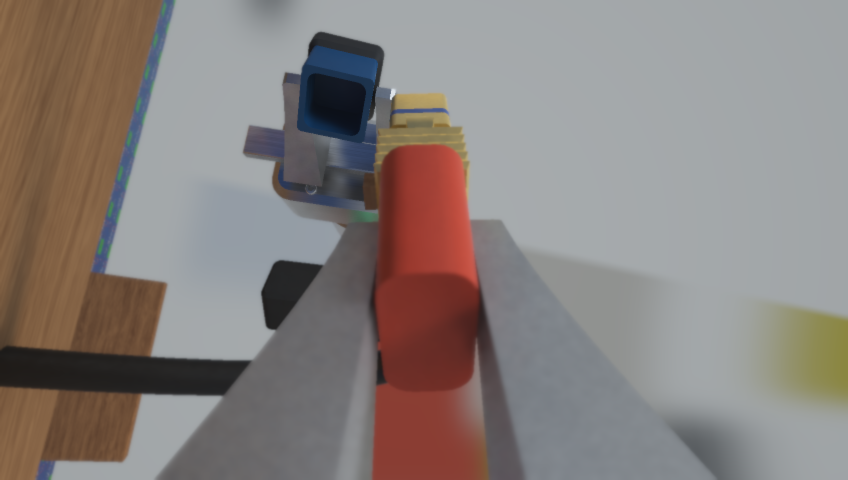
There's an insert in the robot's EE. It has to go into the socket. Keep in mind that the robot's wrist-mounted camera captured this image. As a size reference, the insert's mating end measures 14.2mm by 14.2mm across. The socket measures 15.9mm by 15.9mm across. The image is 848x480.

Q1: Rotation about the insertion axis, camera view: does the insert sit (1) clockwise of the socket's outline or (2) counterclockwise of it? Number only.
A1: 2
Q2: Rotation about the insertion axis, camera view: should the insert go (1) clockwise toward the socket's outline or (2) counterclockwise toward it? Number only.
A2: 1
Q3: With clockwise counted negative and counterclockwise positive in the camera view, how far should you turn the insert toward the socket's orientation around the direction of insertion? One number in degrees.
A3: -15°
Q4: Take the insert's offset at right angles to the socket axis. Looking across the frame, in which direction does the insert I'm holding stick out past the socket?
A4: To the right.
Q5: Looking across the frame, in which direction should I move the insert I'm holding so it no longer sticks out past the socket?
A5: To the left.
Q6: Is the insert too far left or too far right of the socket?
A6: right
